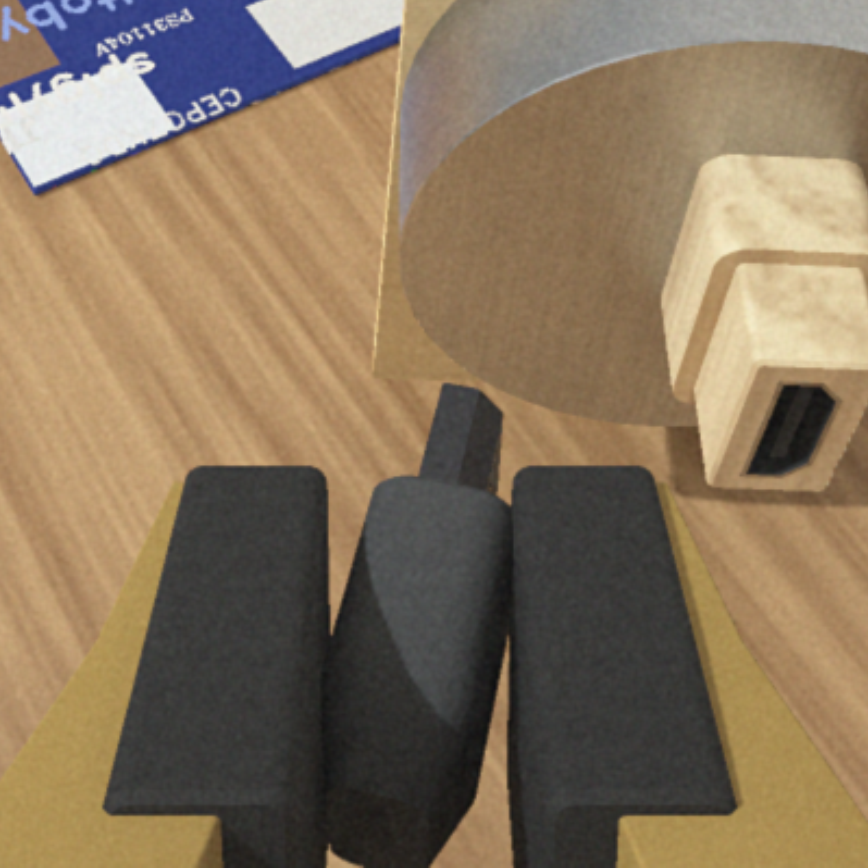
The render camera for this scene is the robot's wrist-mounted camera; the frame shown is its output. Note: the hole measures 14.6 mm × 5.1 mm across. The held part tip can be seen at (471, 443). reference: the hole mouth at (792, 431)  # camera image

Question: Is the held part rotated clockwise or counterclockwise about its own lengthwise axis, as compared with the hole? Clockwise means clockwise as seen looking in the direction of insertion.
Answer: Counterclockwise
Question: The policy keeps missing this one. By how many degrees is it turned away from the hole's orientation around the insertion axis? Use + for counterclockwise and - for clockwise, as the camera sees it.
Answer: 4°
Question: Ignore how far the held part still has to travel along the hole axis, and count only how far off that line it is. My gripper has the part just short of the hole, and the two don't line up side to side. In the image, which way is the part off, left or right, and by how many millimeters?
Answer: Left, 25.3 mm
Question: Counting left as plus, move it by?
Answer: -25.3 mm
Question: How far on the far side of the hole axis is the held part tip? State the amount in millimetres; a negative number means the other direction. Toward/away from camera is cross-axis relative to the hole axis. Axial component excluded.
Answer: -20.3
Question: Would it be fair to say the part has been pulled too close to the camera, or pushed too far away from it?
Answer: pulled
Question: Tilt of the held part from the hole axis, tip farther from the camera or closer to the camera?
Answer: Farther
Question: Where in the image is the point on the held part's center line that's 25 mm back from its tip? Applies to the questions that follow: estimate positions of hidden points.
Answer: (391, 774)
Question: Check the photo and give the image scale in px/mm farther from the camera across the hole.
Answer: 6.1
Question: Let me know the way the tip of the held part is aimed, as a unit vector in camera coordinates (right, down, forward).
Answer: [0.22, -0.64, 0.73]
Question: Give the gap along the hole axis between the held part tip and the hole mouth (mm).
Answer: 10.5 mm
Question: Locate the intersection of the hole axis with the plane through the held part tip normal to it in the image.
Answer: (814, 546)
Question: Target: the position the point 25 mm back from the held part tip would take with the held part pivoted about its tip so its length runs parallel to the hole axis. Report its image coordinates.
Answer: (480, 796)
